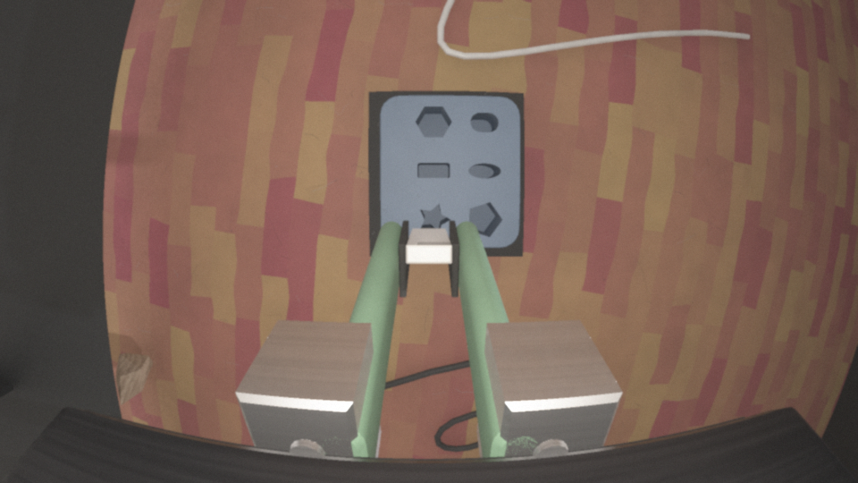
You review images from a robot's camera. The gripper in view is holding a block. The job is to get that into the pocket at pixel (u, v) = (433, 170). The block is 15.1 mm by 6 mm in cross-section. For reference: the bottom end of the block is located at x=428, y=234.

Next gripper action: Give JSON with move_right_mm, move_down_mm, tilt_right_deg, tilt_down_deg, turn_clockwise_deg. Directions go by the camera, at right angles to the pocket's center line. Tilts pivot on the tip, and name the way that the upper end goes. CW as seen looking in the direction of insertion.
{"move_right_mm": 2.5, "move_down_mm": -30.1, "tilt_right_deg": 0, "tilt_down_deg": 0, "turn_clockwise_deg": 0}
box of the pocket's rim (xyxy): [417, 162, 450, 178]
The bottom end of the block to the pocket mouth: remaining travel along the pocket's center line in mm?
Can't tell exactly from nearly end-on: roughly 17 to 39 mm. A look from the side would settle it.
